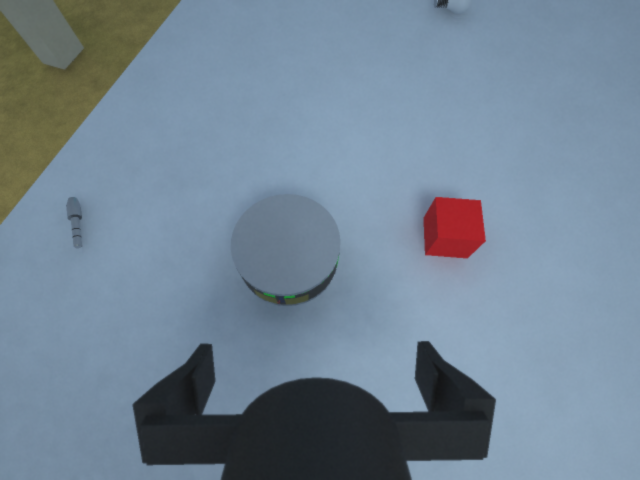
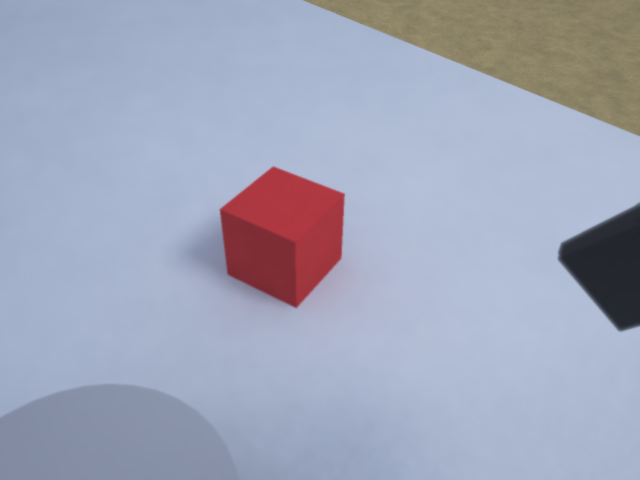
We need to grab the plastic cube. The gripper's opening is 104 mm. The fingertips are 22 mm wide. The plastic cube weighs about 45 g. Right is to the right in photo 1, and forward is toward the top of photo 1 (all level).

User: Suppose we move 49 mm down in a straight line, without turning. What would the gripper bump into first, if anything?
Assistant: Nothing
